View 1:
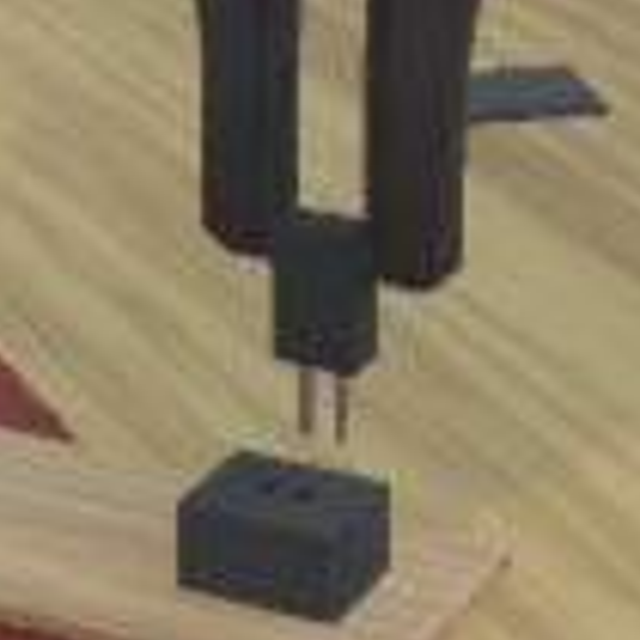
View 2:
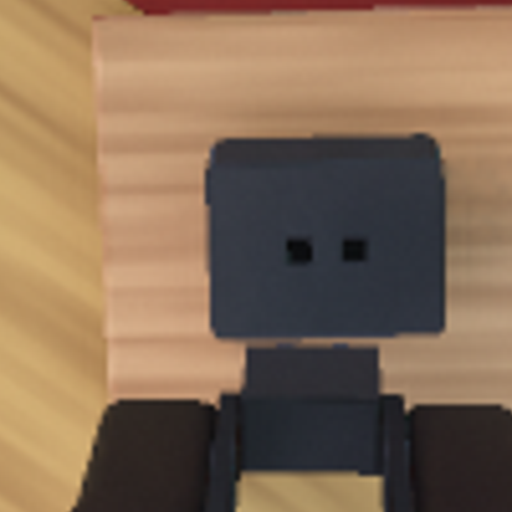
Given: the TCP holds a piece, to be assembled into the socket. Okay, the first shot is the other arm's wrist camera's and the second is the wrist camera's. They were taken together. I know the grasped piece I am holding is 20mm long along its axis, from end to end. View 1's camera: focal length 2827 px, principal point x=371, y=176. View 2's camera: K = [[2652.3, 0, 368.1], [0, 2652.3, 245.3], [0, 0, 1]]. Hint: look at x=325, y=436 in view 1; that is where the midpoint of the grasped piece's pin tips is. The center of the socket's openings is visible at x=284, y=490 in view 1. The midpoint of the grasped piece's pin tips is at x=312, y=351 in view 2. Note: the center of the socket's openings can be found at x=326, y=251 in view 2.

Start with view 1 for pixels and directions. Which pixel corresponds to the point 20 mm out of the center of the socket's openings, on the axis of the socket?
x=285, y=275
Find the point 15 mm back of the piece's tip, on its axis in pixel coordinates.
x=325, y=279
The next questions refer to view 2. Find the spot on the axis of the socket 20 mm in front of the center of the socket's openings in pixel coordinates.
x=326, y=331
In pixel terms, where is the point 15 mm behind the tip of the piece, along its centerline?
x=311, y=412
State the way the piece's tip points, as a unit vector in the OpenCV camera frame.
[-0.02, -0.20, 0.98]
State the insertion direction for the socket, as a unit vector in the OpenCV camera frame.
[-0.02, -0.23, 0.97]
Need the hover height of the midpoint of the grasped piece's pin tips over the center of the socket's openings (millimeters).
2.8
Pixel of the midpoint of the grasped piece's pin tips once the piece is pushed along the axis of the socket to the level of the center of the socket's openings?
x=313, y=339
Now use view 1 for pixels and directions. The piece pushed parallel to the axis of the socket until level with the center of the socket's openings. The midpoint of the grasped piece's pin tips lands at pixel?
x=325, y=465
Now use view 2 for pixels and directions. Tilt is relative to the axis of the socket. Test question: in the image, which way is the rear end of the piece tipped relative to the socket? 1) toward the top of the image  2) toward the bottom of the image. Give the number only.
1
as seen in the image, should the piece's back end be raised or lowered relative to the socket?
it should be lowered.
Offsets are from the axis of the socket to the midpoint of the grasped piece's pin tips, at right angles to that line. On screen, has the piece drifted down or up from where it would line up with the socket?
Down
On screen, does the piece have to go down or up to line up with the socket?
Up
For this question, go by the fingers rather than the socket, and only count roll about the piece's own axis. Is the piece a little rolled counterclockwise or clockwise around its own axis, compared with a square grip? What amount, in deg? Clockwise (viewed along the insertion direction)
0°
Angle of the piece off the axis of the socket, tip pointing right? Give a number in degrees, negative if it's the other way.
0
